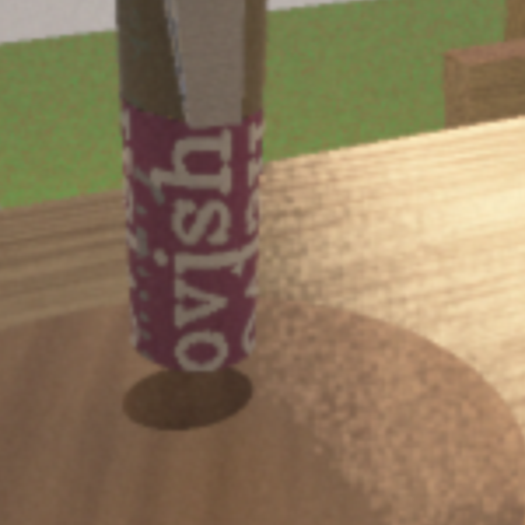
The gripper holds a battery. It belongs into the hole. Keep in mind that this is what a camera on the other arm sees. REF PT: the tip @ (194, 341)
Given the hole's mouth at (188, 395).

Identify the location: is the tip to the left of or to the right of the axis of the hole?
right
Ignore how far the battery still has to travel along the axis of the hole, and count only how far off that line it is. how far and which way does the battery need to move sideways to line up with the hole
2 mm left
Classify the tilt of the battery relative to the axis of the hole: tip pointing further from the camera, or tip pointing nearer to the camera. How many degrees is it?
further, 5°
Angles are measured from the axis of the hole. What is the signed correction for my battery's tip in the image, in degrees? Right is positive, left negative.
8°
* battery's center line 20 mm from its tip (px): (193, 180)
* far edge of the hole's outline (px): (183, 365)
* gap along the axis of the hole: 7 mm
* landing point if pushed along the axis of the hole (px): (203, 393)
